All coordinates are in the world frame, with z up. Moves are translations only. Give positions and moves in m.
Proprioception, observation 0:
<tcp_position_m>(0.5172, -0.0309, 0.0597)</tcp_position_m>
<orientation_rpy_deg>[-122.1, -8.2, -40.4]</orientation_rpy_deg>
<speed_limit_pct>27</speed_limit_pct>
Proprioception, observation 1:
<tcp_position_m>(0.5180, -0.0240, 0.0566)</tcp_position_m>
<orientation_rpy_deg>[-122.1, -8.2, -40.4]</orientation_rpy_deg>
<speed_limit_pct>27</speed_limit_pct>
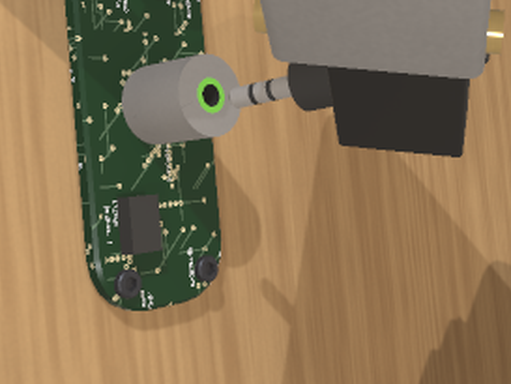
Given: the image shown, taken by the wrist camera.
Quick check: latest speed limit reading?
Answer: 27%
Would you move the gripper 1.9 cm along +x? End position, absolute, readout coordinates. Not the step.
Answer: (0.5370, -0.0240, 0.0566)
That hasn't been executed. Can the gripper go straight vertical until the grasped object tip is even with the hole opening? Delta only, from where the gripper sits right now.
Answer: (0.0000, 0.0000, -0.0075)
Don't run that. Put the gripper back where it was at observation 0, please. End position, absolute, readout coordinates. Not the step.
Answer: (0.5172, -0.0309, 0.0597)
